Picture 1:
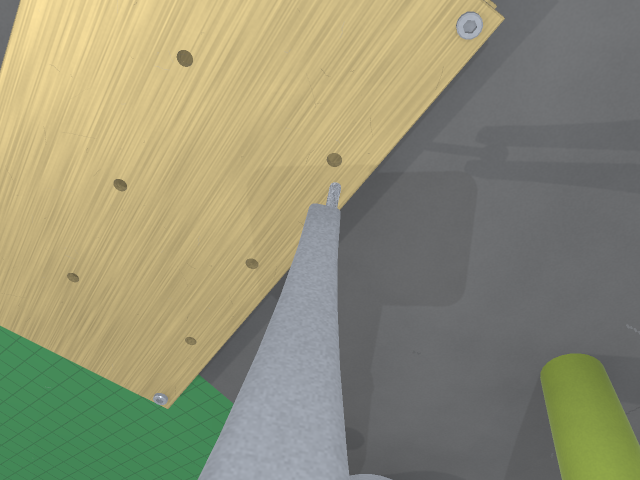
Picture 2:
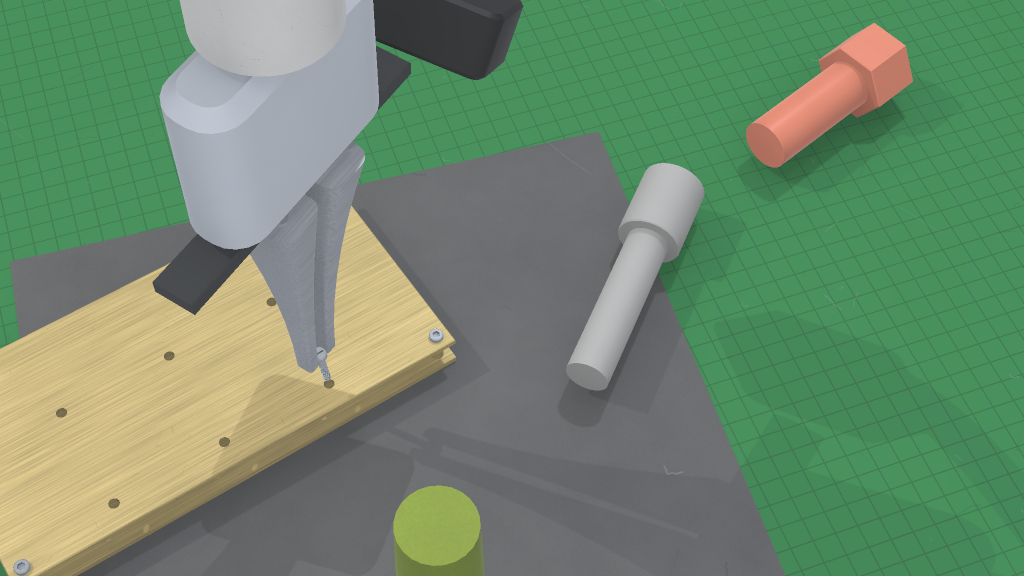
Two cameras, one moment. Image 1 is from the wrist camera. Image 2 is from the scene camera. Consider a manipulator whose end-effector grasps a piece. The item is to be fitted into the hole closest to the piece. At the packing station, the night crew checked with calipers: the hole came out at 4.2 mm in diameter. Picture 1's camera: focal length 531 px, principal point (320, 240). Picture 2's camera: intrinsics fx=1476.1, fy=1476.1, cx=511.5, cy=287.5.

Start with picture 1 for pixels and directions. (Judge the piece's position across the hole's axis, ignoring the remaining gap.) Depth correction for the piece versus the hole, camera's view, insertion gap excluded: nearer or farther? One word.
nearer
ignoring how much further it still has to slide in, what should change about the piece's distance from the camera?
make it closer
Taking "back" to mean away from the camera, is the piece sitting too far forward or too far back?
too far back
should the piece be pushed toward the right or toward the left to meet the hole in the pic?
toward the left
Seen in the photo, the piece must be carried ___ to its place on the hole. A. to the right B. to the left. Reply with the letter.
B
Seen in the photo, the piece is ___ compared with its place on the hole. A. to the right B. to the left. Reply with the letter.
A
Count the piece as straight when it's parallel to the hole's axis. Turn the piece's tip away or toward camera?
away
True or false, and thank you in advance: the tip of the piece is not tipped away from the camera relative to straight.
True
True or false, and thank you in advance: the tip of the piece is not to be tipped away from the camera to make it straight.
False
